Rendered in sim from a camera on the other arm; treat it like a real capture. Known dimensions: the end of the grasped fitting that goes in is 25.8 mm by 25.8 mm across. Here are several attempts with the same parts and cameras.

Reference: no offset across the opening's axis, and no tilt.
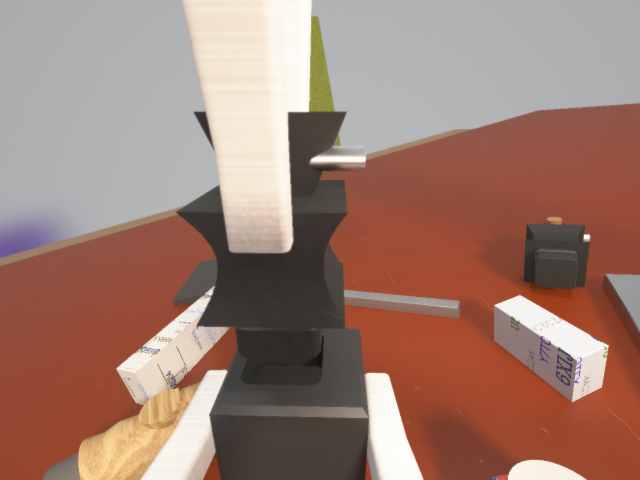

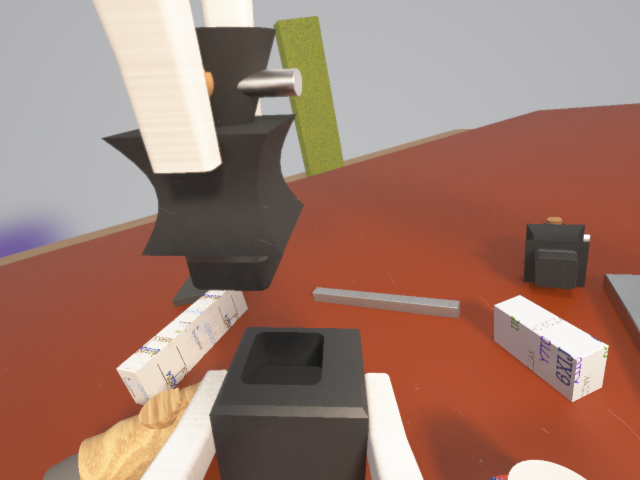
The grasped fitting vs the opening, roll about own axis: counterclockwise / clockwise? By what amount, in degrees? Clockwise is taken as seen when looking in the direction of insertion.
4 degrees clockwise
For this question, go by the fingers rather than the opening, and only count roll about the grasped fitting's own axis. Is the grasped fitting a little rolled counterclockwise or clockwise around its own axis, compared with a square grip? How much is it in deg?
4 degrees clockwise
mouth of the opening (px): (285, 355)
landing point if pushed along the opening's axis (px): (249, 336)
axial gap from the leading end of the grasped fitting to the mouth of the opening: 28.2 mm

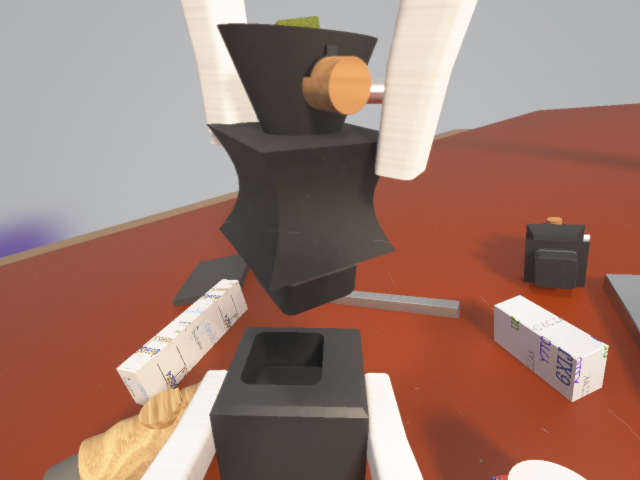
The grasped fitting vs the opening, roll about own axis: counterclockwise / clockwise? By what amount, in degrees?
35 degrees counterclockwise
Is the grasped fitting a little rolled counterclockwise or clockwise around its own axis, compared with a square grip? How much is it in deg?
26 degrees clockwise
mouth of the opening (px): (285, 355)
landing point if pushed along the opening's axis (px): (305, 350)
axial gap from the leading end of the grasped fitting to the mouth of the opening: 26.8 mm

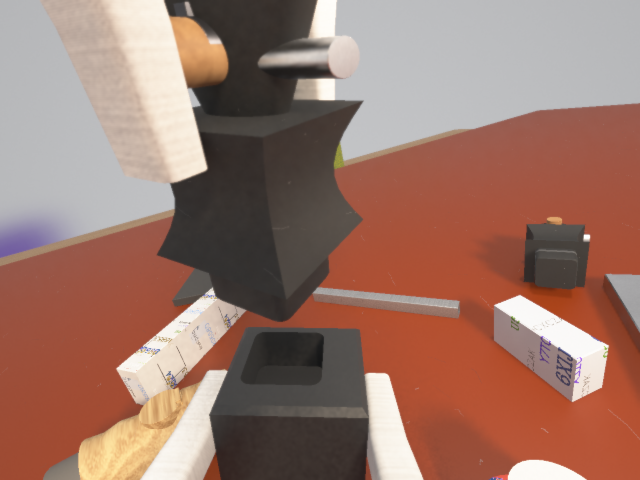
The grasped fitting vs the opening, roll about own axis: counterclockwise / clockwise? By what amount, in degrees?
27 degrees clockwise
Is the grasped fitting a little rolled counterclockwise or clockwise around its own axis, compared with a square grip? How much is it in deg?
0 degrees
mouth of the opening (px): (285, 355)
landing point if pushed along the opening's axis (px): (280, 369)
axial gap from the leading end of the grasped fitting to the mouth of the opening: 32.0 mm

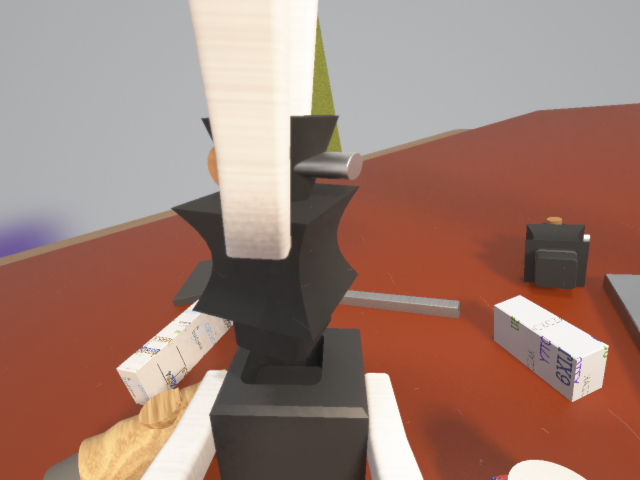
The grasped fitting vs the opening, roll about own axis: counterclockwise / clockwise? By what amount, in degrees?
21 degrees clockwise
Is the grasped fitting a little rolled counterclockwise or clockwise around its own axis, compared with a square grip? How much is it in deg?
21 degrees clockwise
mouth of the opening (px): (285, 355)
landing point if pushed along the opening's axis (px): (287, 351)
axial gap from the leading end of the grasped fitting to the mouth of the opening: 8.2 mm

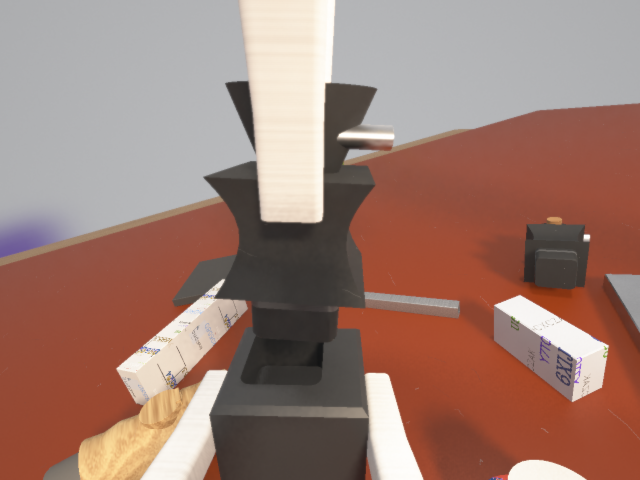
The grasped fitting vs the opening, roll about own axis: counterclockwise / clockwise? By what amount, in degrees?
2 degrees clockwise
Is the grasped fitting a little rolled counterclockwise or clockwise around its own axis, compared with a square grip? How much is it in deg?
2 degrees clockwise
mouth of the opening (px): (285, 355)
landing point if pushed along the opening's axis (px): (301, 355)
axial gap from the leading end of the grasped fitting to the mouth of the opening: 15.7 mm

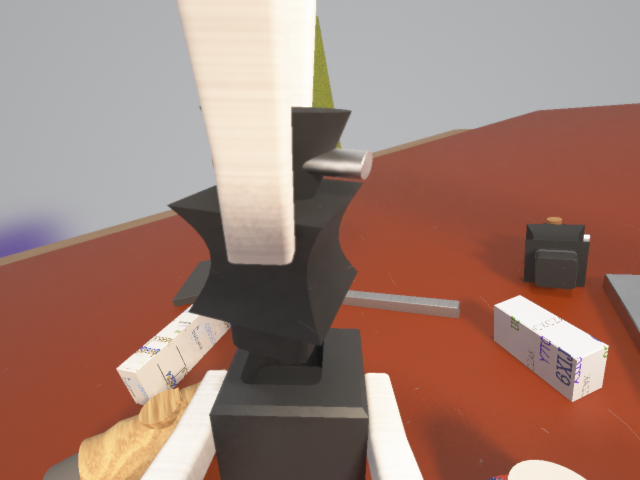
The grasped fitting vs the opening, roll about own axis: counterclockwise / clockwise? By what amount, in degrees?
17 degrees clockwise
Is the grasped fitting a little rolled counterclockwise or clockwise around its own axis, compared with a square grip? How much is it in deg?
17 degrees clockwise
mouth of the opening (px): (285, 355)
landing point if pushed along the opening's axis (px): (285, 355)
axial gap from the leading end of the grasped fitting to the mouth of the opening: 10.4 mm
